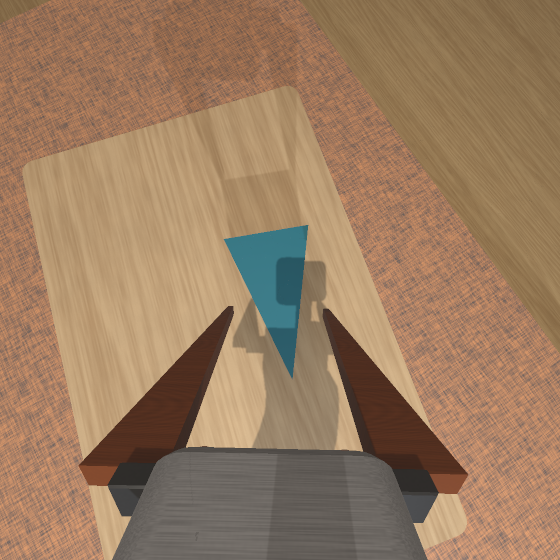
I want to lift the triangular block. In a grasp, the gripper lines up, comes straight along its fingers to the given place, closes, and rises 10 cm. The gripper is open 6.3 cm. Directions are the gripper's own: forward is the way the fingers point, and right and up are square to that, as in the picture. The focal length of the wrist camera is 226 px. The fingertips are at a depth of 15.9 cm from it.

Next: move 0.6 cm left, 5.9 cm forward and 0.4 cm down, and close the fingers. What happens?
It's held firmly, and lifts cleanly.

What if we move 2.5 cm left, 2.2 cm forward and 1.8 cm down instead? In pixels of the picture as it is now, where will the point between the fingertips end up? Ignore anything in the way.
(248, 315)

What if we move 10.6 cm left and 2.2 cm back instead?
(105, 324)

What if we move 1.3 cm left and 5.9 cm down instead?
(260, 374)

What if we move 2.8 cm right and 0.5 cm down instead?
(317, 317)

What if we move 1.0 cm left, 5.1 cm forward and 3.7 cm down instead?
(267, 317)

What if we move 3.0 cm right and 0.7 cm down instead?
(320, 320)

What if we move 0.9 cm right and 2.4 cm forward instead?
(290, 296)
